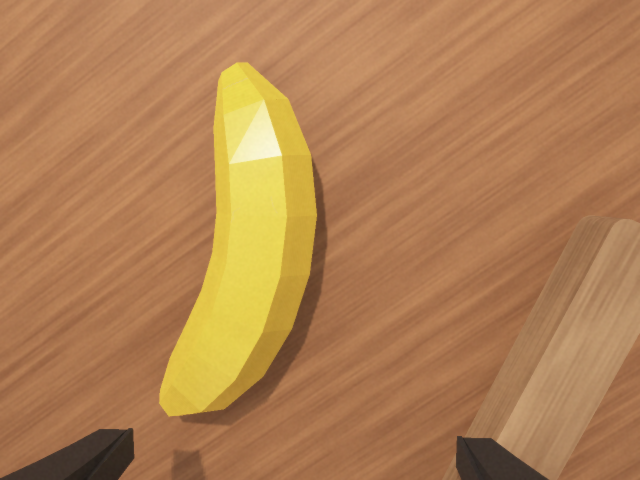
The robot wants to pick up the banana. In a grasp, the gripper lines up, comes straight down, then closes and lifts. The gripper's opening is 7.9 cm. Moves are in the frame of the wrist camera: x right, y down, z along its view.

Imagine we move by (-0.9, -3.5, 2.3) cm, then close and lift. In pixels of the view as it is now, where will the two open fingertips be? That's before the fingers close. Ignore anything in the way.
(136, 291) and (401, 295)

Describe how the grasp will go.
It's held firmly, and lifts cleanly.
